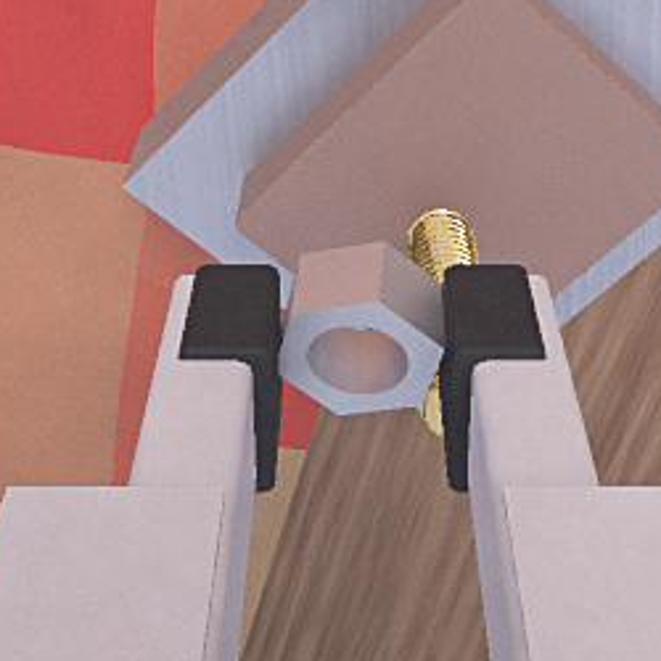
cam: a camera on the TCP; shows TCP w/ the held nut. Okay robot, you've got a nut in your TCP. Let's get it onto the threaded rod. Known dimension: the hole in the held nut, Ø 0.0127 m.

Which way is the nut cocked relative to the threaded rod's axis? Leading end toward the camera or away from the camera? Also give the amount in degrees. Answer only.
10 degrees toward
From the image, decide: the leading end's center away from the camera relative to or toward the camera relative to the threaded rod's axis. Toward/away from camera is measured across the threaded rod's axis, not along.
Toward
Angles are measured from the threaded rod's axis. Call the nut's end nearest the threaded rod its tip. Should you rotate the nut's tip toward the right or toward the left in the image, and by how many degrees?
Toward the left, 6°
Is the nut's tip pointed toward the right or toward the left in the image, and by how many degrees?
Toward the right, 6°
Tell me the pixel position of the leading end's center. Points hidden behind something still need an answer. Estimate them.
x=364, y=297
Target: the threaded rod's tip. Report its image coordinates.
x=463, y=411
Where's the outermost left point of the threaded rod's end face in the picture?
x=422, y=414
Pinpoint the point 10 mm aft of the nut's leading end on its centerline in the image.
x=357, y=359
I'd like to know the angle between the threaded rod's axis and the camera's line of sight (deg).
42
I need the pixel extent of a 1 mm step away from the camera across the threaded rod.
5.5
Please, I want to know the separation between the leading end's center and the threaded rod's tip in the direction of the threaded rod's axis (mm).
6
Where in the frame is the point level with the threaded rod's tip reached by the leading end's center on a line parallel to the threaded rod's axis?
x=364, y=271
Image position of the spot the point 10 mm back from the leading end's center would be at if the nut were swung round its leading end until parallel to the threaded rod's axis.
x=365, y=348
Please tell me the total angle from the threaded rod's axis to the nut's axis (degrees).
12
